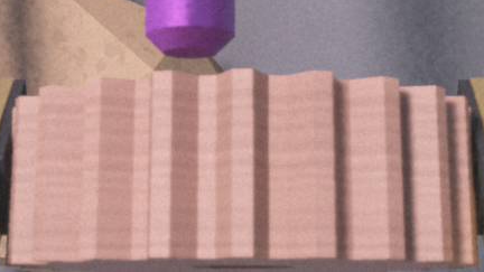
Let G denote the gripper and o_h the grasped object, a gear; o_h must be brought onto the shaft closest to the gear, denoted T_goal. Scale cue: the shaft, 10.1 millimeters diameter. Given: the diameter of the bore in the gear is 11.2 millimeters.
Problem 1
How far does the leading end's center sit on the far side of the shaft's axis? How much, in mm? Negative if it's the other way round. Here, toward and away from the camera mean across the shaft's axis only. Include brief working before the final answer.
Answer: Leading end at (241, 111), shaft at (189, 53)
Gap along the axis ≈ 6.2 mm
Pushed straight on, it lands at (241, 57)
Its miss has a component of 3.7 px away from the camera
Scale that way ≈ 1.79 px/mm
Offset = 3.7 / 1.79 = 2.1 mm
Answer: 2.1
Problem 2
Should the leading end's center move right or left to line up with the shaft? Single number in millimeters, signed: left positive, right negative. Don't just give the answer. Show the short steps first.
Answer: Leading end at (241, 111), shaft at (189, 53)
Gap along the axis ≈ 6.2 mm
Pushed straight on, it lands at (241, 57)
Its miss has a component of 52.0 px right
Scale that way ≈ 8.89 px/mm
Offset = 52.0 / 8.89 = 5.8 mm
Answer: 5.8
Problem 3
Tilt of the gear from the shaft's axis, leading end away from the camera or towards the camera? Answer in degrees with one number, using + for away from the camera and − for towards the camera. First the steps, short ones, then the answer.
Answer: Leading end at (241, 111)
10 mm back along its center line: (241, 202)
If it were straight, that would be at (241, 202)
The difference has a component of 0.0 px towards the camera
At about 0.81 px/mm, that's 0.0 / 0.81 = 0.0 mm
Its rear end leans asin(0.0 / 10) = 0° that way
Answer: 0
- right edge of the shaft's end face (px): (217, 53)
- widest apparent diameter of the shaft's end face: 54 px
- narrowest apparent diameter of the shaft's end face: 11 px
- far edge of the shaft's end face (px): (190, 58)
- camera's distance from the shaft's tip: 13.7 cm
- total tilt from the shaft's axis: 0°
